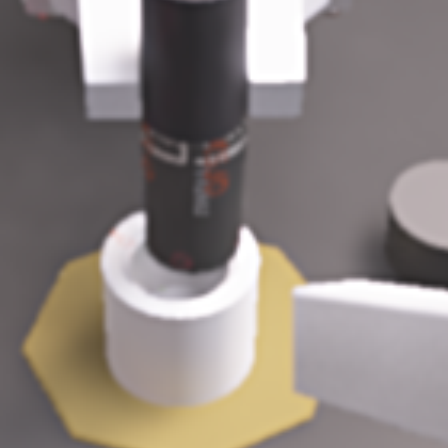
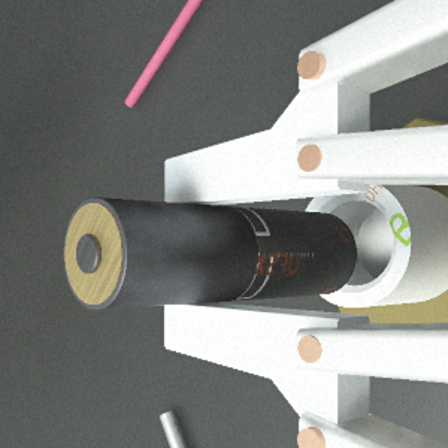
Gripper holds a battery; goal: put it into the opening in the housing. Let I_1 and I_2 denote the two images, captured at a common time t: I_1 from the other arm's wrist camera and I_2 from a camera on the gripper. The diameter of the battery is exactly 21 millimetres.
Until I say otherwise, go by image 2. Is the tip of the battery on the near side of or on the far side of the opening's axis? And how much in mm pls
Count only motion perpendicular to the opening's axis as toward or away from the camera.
Far side, 3 mm

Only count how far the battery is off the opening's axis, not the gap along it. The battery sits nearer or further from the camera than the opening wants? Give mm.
Further, 3 mm.
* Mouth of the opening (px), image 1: (180,258)
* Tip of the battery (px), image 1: (193,240)
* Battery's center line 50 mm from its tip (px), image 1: (194,52)
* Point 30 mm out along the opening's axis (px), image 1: (179,154)
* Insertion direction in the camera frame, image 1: [-0.03, 0.76, 0.65]
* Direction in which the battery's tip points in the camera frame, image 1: [-0.03, 0.76, 0.65]
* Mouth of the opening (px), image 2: (349,243)
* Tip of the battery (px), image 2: (321,253)
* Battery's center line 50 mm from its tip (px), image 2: (173,253)
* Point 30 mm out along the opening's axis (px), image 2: (273,241)
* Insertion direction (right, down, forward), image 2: [0.78, 0.00, 0.63]
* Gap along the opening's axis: 8 mm
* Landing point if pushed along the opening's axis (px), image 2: (340,253)
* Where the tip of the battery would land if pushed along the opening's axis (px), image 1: (193,267)
